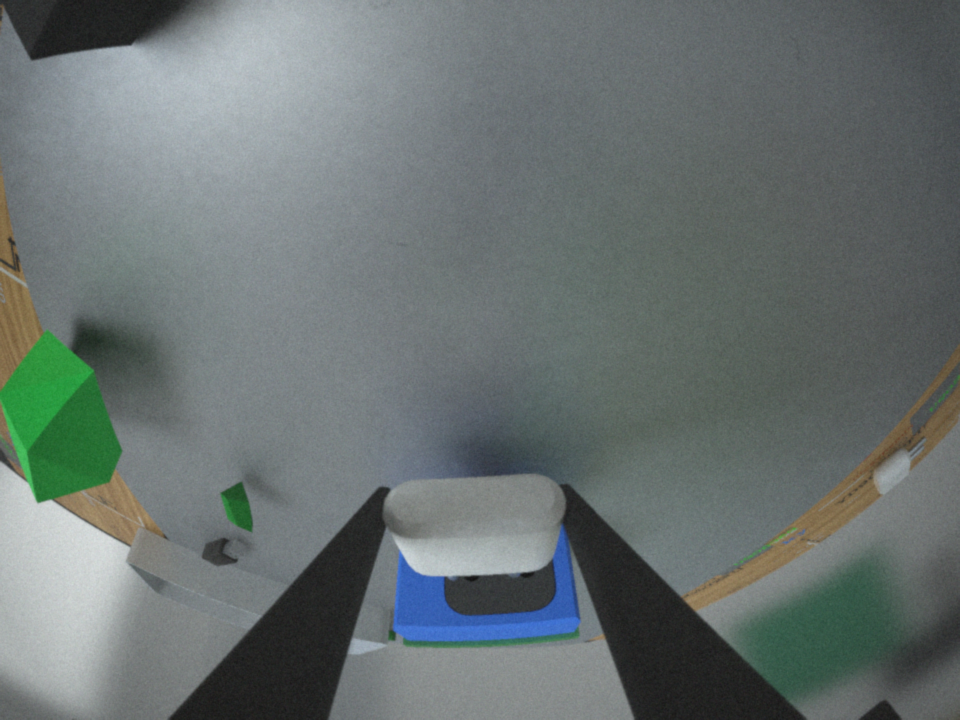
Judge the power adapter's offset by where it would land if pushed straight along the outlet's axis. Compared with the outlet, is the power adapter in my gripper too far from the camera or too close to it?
It's too close to the camera.

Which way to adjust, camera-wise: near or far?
Far.

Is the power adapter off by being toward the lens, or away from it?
Toward the lens, 3.3 mm.

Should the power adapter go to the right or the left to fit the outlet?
It should go to the right.

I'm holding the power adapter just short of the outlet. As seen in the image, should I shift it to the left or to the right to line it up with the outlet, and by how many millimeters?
To the right, 4.9 mm

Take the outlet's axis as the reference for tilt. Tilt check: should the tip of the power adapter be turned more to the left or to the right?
right

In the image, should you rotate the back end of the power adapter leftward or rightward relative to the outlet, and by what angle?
Leftward, 2°

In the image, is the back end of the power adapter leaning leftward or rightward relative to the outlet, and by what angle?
Rightward, 2°
